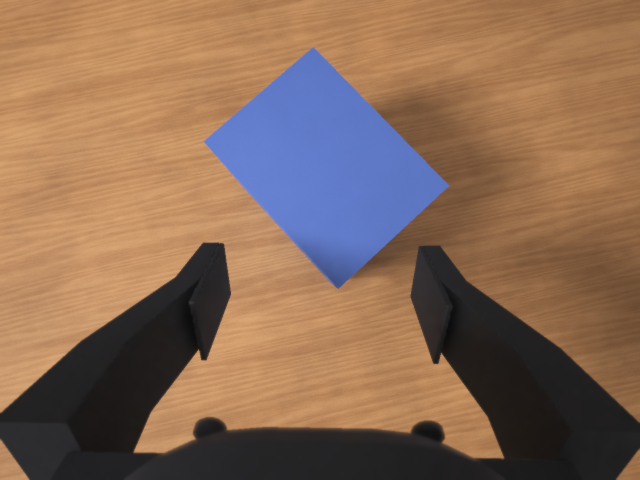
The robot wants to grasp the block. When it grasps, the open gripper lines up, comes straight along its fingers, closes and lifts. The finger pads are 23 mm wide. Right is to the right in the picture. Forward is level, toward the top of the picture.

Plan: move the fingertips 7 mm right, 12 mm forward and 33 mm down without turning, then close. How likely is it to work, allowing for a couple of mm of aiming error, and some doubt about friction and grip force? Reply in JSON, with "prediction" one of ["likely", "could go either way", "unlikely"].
{"prediction": "unlikely"}

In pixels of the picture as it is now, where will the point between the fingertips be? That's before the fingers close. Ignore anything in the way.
[335, 246]

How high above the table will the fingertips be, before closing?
55 mm

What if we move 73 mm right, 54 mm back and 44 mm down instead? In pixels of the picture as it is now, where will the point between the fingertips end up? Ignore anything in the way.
[470, 384]

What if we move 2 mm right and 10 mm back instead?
[327, 297]

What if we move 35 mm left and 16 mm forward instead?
[230, 228]

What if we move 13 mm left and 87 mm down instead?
[299, 273]

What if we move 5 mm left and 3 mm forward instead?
[307, 261]

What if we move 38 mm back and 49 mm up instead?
[321, 434]

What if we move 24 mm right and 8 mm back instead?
[384, 290]
